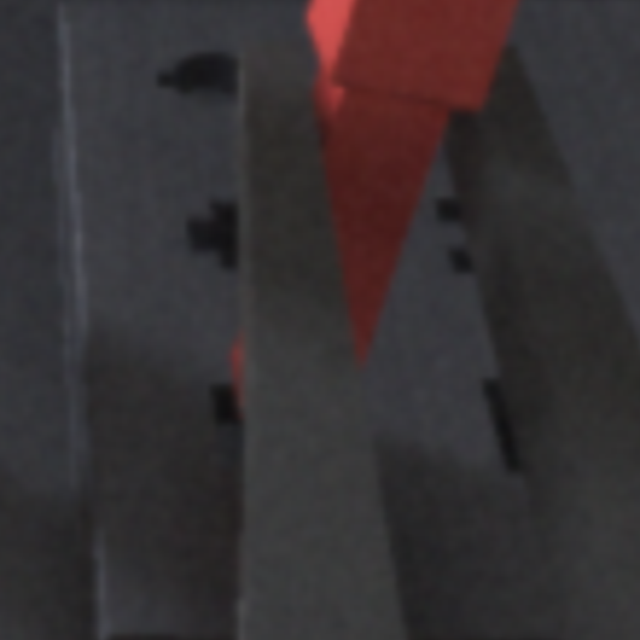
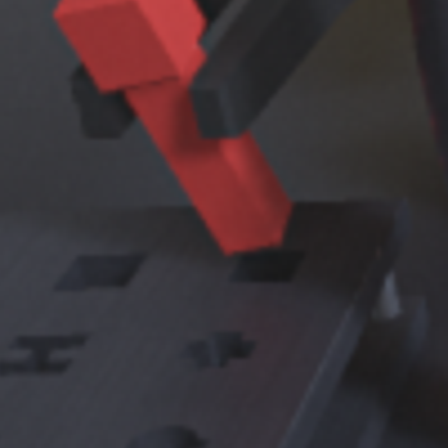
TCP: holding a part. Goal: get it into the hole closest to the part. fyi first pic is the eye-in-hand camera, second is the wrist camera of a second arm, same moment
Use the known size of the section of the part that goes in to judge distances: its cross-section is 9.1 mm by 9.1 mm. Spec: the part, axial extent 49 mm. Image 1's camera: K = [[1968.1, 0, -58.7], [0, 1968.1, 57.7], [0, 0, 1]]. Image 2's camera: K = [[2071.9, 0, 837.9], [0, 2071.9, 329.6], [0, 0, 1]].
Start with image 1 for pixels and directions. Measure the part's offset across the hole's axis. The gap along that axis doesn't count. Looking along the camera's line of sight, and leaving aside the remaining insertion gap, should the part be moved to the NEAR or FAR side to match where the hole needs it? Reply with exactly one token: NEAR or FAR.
FAR
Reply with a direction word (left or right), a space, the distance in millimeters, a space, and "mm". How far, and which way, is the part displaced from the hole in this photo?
right 0.8 mm
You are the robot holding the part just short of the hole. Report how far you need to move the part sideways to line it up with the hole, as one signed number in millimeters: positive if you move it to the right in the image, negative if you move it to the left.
-0.8 mm
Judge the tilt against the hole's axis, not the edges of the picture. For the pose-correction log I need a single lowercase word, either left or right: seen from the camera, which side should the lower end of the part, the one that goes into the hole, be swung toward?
right
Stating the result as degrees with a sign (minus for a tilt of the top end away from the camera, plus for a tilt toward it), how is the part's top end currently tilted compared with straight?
-16.4°
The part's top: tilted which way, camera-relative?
Away from the camera.
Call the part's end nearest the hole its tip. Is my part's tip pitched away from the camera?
No.
